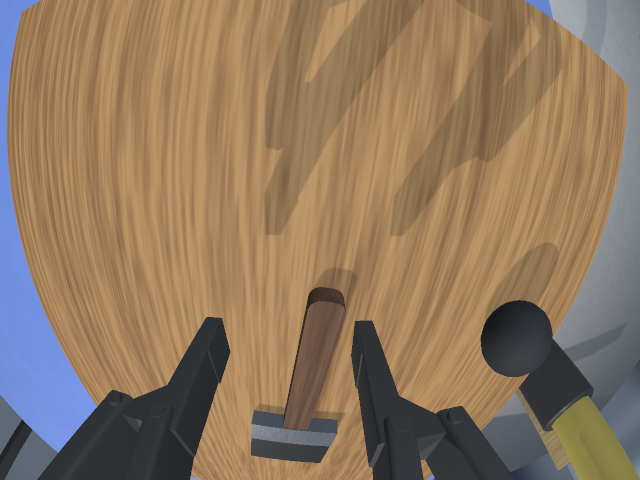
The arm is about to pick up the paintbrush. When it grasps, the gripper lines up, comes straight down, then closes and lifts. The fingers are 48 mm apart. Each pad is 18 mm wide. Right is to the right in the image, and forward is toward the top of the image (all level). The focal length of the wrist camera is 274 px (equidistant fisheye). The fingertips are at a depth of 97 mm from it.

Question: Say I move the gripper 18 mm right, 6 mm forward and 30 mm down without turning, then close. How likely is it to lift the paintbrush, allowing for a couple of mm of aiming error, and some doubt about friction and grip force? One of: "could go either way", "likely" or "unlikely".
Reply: unlikely

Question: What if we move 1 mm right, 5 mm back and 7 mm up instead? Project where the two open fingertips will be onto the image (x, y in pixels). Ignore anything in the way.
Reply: [228, 357] and [357, 360]
